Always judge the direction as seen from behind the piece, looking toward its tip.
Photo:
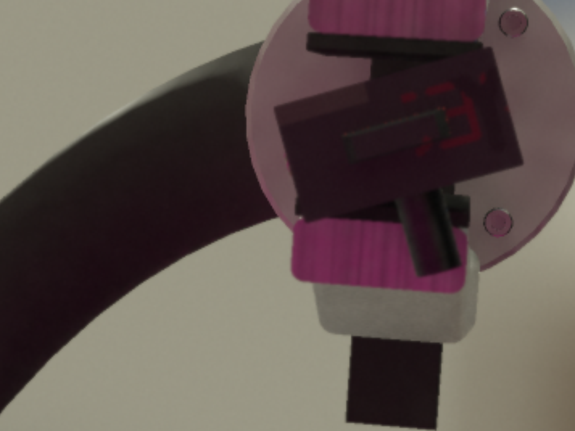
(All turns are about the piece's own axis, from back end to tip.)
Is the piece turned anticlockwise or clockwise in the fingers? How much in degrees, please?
19° clockwise
